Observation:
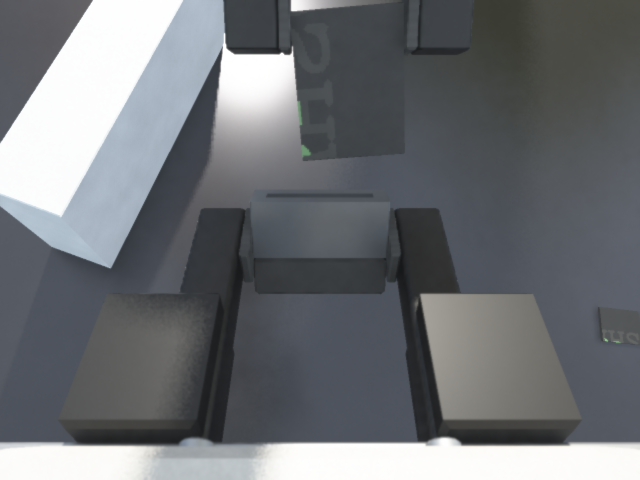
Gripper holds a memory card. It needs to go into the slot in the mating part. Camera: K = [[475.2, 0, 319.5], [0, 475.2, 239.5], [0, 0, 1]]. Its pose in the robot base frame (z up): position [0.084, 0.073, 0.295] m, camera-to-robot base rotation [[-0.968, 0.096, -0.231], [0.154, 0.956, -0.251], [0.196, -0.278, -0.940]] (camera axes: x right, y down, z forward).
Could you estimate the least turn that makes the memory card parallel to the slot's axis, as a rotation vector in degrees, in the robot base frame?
[-1, -3, -3]

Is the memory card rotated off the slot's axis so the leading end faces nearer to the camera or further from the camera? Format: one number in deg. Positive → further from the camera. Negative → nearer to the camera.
1

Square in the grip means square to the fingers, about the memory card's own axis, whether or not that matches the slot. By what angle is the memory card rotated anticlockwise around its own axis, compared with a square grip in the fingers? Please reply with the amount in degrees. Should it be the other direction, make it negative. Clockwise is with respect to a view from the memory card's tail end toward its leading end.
0

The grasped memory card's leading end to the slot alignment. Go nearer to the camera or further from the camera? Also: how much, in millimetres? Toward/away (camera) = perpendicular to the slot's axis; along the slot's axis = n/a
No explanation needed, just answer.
5.6 mm nearer

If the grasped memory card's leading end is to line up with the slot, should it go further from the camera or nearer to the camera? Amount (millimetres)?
5.6 mm nearer

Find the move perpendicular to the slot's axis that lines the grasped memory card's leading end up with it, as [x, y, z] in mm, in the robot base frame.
[9.0, 1.9, 2.5]

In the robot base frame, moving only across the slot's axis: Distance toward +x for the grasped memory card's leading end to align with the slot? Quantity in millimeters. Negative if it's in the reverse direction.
9.0

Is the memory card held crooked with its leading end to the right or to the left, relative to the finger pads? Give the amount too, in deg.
4 degrees right

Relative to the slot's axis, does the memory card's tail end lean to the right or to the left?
left

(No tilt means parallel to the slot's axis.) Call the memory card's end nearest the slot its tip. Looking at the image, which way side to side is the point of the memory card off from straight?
Right

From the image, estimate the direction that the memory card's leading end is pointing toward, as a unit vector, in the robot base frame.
[-0.08, 0.79, -0.61]
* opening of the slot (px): x=319, y=195
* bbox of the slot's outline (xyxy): [265, 193, 374, 197]
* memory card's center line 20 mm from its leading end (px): x=348, y=67
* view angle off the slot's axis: 73 degrees
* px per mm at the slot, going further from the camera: 1.3
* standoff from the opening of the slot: 8.0 mm
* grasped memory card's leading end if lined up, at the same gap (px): x=319, y=161
